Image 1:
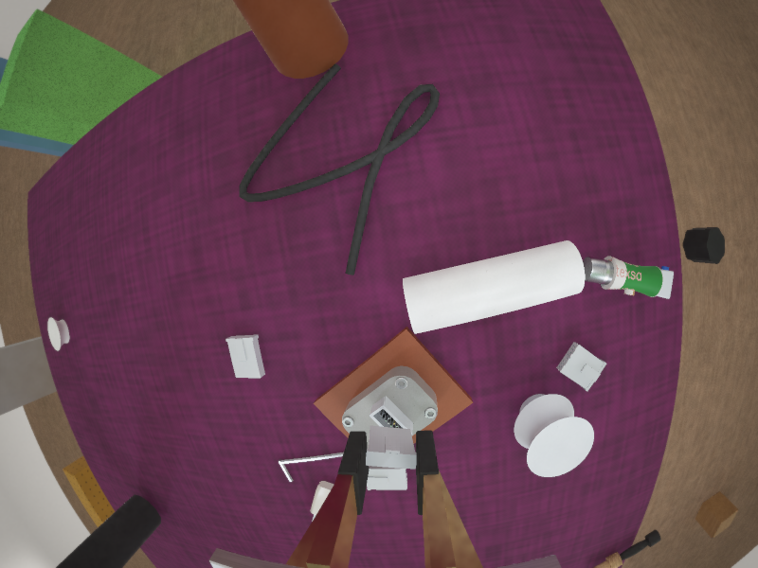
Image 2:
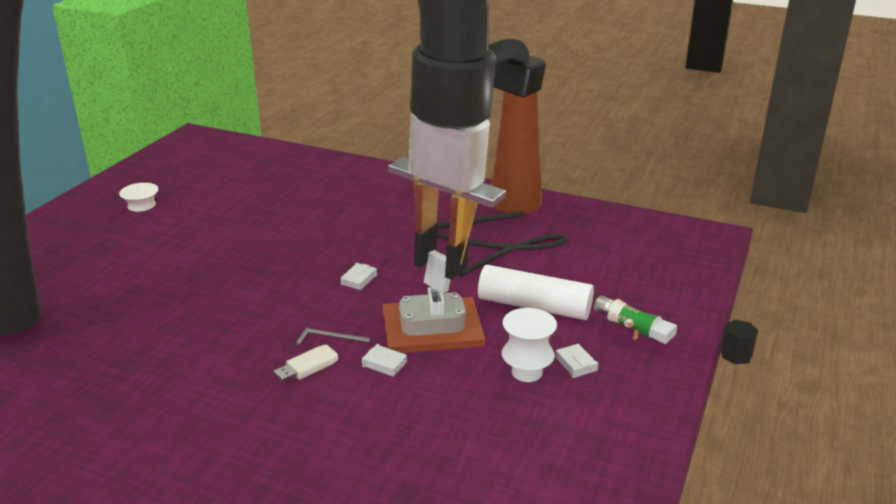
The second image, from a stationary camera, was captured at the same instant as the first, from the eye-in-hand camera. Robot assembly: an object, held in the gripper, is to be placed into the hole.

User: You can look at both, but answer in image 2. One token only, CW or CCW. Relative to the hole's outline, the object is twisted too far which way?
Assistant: CCW

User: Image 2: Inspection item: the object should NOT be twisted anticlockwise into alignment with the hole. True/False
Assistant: True

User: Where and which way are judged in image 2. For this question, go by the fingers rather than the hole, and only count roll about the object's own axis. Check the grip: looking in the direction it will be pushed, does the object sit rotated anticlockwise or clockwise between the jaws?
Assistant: It sits rotated clockwise between the jaws.

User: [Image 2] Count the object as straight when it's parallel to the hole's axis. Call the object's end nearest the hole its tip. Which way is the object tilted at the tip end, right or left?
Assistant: Left

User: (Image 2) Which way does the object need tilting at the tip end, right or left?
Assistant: Right
